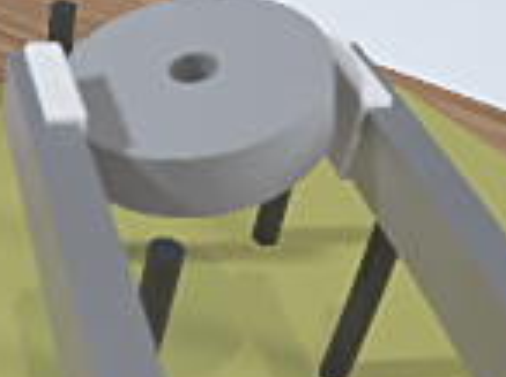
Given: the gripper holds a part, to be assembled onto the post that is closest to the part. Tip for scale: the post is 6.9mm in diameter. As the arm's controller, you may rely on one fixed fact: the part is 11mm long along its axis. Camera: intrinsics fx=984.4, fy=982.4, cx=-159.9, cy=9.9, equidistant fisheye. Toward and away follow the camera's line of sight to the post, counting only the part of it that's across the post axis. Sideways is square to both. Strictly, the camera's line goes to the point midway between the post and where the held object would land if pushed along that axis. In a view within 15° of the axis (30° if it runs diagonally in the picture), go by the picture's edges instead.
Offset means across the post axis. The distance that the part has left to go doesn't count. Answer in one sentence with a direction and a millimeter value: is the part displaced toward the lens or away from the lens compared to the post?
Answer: It is displaced 7.3 mm toward the lens.
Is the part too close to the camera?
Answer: Yes.
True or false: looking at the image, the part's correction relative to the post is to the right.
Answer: False
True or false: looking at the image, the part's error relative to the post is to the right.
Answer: True
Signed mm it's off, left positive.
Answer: -1.4 mm
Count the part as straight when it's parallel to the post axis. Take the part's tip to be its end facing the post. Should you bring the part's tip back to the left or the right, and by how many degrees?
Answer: The left, 15°
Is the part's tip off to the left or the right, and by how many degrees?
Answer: The right, 15°
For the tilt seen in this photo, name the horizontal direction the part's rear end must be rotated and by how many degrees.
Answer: Right, 15°
